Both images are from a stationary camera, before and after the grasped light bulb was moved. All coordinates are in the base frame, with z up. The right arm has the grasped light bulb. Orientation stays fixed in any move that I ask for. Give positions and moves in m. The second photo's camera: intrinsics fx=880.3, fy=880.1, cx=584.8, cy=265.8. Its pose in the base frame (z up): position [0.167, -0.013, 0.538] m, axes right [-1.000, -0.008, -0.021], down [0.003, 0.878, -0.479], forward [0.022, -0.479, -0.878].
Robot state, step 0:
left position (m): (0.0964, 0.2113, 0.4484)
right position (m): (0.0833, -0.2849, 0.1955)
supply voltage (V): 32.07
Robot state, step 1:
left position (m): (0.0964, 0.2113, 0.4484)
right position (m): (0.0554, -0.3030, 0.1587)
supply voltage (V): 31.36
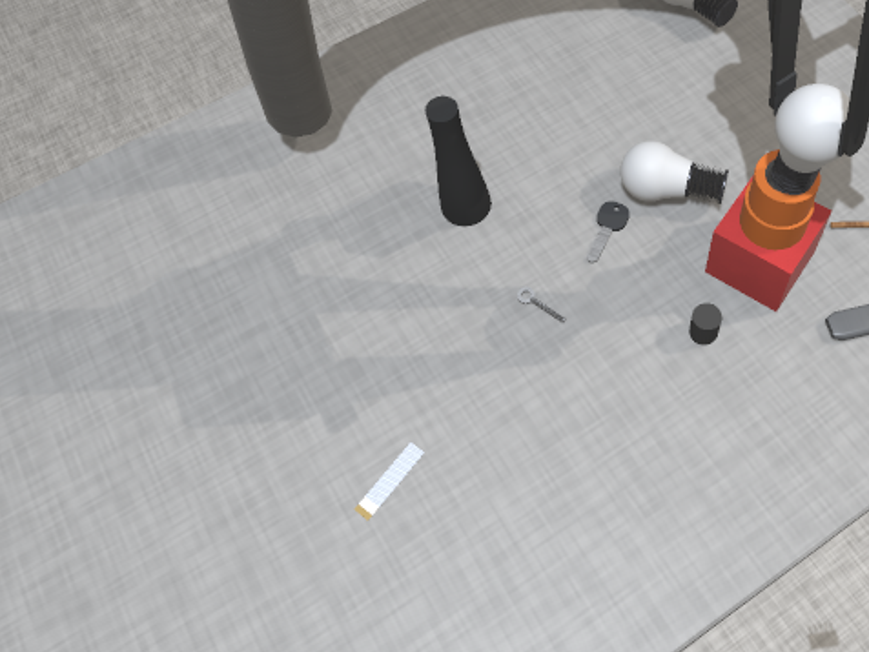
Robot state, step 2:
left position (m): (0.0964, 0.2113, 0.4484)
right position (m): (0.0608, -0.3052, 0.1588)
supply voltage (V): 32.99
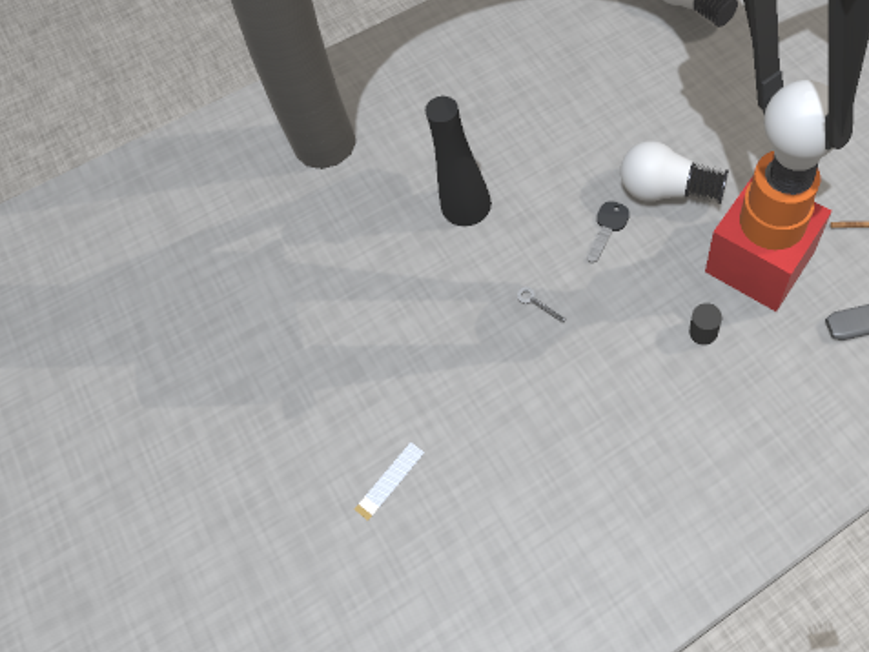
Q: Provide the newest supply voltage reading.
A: 32.99 V
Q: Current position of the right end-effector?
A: (0.0608, -0.3052, 0.1588)
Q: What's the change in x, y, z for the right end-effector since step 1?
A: (0.0054, -0.0022, 0.0001)
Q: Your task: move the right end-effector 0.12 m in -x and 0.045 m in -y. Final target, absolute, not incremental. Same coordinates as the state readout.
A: (-0.0592, -0.3502, 0.1588)
